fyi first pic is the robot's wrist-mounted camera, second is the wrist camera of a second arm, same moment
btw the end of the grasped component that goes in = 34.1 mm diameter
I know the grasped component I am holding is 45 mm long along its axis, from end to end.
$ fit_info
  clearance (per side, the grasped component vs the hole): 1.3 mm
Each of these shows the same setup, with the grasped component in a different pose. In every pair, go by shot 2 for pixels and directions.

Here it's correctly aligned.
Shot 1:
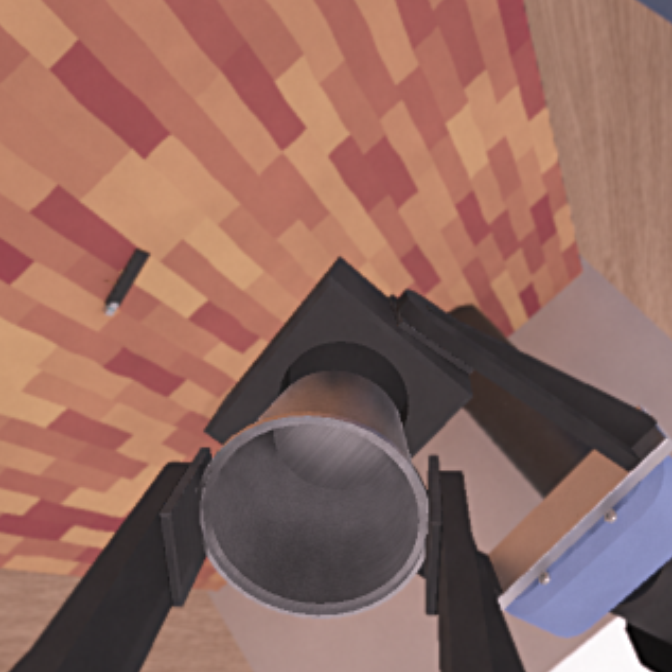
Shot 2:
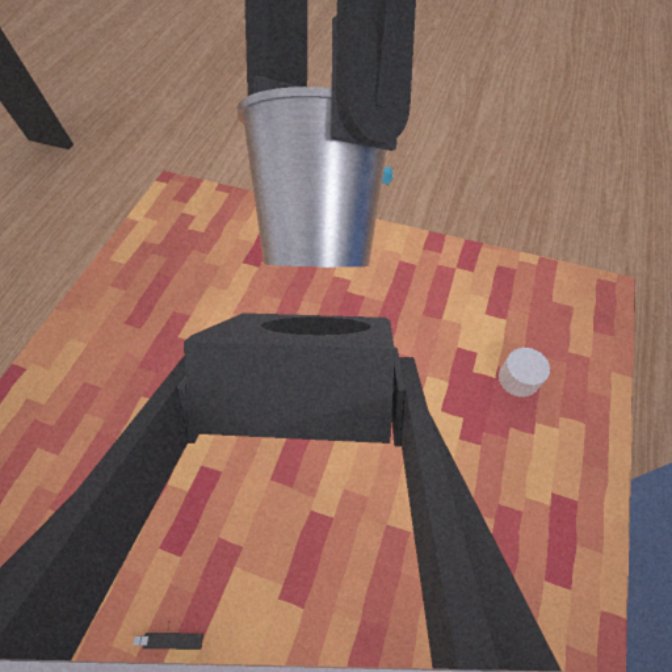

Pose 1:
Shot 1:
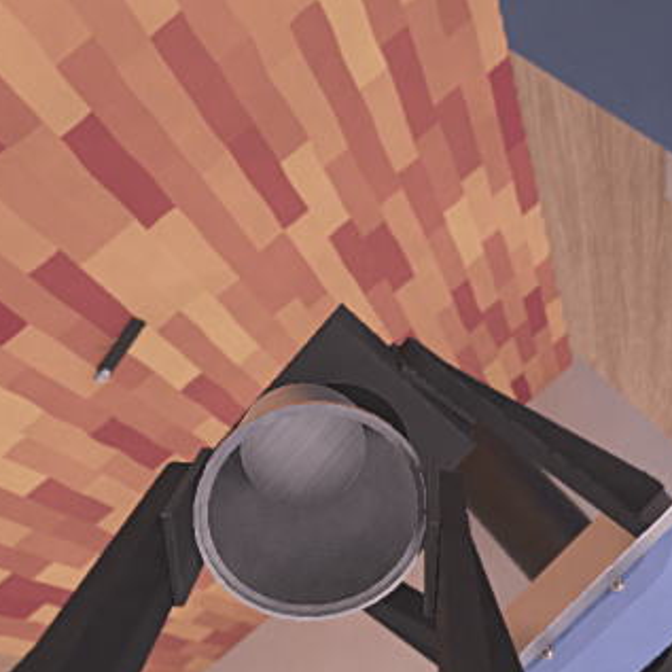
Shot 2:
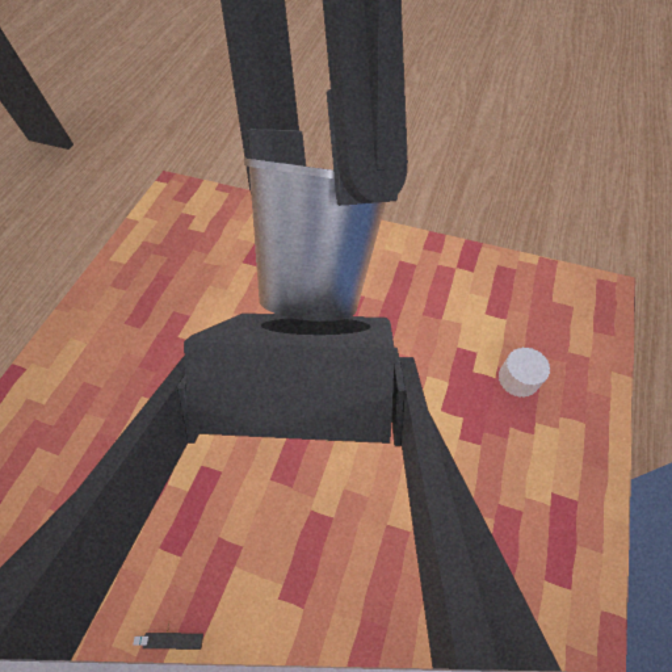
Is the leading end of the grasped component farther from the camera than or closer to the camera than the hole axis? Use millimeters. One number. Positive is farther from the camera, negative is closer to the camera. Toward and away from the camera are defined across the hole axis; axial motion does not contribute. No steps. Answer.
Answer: +9
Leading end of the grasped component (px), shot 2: x=308, y=304

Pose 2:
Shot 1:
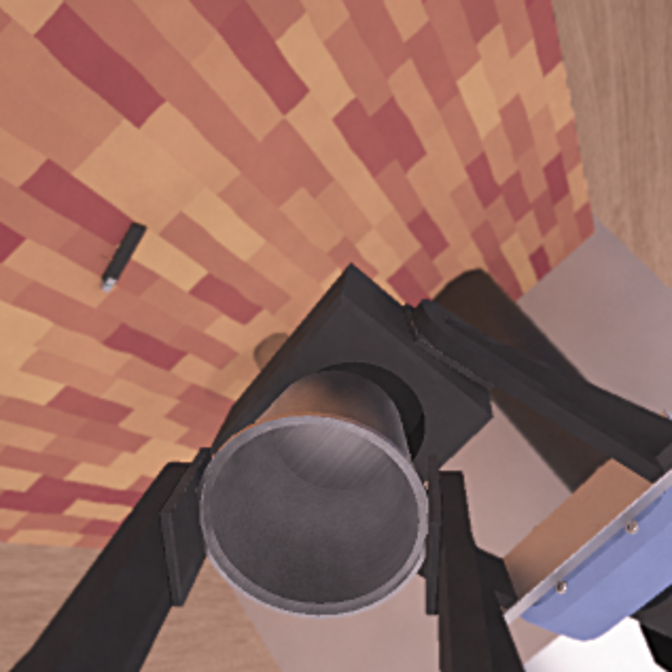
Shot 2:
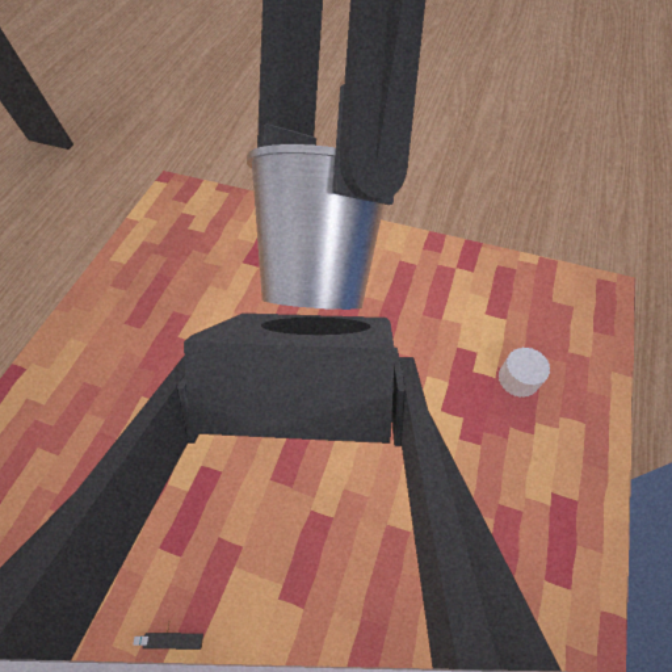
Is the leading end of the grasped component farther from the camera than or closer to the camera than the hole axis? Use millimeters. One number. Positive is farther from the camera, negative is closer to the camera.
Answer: +5
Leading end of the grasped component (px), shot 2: x=312, y=303
